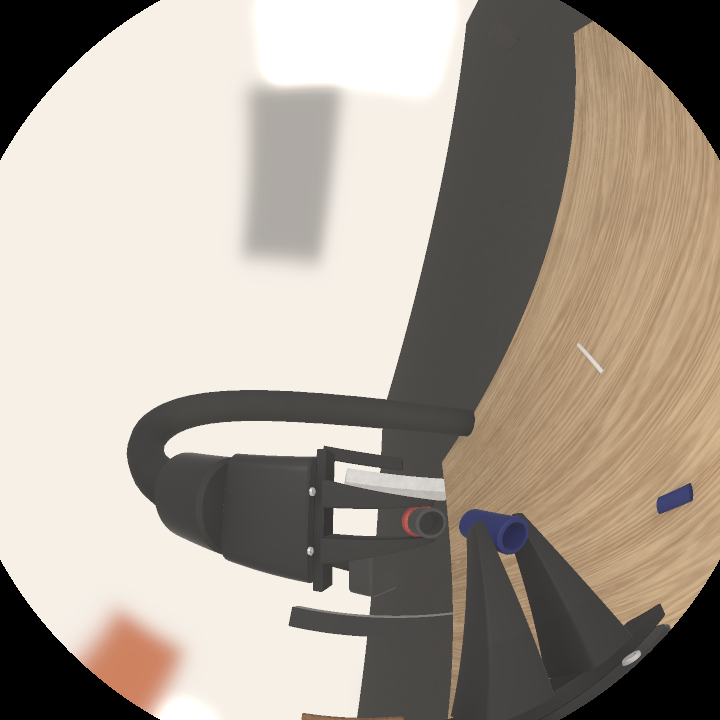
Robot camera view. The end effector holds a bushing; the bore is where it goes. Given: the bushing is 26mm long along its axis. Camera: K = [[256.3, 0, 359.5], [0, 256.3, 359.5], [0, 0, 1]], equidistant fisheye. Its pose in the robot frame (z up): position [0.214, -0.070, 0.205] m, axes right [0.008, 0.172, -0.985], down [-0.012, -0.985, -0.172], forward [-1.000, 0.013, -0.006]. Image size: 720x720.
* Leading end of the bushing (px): [473, 523]
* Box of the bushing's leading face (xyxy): [459, 509, 486, 538]
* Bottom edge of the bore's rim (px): [428, 535]
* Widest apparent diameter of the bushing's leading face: 31 px
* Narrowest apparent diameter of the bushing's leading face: 25 px
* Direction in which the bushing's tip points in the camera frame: [-0.07, 0.41, 0.91]
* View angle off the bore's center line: 19 deg
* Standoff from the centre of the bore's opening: 3.14 cm
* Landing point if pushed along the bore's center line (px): [443, 520]

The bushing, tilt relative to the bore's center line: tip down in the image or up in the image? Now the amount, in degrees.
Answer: Up, 7 deg

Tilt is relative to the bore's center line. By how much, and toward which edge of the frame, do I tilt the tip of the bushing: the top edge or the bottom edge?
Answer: 7° toward the bottom edge

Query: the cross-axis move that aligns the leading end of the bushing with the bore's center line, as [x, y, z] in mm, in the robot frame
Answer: [0.6, -1.4, 5.7]

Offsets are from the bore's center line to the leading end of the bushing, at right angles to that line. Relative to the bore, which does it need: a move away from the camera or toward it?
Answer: toward

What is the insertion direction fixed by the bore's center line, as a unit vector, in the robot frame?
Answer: [-0.86, -0.51, -0.03]

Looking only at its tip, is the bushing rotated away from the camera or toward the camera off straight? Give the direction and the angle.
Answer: Toward the camera, 3°

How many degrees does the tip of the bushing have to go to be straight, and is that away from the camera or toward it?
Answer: 3°, away from the camera
